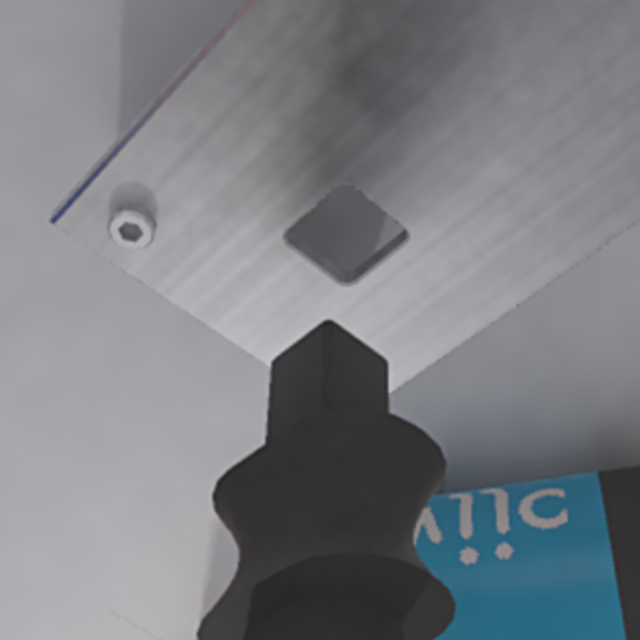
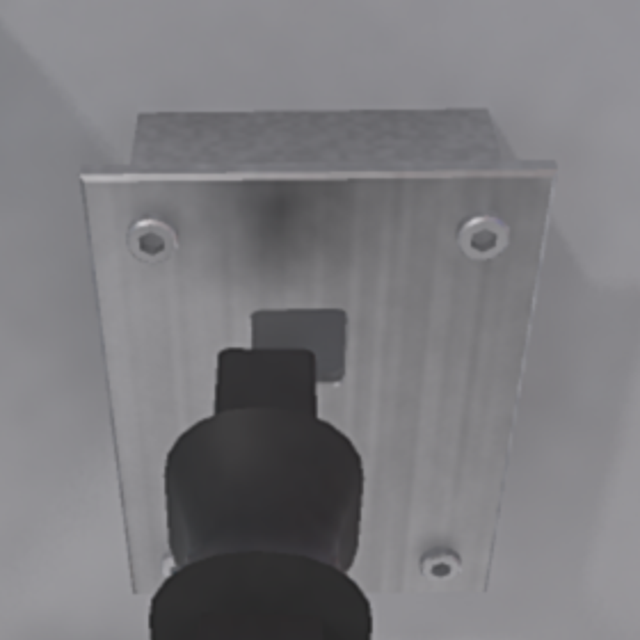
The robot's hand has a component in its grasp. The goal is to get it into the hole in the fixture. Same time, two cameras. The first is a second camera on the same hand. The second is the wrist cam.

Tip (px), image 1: (329, 360)
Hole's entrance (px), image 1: (346, 237)
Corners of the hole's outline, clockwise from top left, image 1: (280, 238), (344, 181), (412, 236), (347, 288)
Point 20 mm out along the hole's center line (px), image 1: (341, 398)
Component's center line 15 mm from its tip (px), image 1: (326, 495)
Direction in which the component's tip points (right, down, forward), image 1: [0.03, -0.77, 0.63]
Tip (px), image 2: (266, 384)
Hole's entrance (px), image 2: (298, 349)
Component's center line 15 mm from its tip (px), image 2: (263, 520)
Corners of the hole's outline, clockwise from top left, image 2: (250, 311), (347, 310), (344, 384), (252, 385)
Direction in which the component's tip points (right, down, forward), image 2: [0.02, -0.68, 0.74]
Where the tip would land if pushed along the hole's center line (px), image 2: (266, 306)
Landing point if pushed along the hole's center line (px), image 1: (332, 283)
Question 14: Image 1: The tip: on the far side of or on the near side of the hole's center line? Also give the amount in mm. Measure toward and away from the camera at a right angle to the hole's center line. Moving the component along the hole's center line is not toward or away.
5 mm to the far side
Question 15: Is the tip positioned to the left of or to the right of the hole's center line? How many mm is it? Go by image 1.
1 mm left
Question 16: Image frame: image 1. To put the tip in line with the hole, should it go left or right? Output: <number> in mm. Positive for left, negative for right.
-1
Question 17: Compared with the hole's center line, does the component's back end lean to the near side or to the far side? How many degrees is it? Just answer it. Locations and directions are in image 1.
1° to the far side
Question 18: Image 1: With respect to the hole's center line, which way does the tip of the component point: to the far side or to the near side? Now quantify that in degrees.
1° to the near side
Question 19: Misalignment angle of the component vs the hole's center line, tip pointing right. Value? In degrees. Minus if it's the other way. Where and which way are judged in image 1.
-1
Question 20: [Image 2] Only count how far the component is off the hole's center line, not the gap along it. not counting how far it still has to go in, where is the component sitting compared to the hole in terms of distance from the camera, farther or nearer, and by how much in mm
nearer, 5 mm
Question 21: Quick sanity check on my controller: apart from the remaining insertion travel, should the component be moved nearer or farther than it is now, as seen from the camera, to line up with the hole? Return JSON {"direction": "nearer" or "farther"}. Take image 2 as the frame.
{"direction": "farther"}
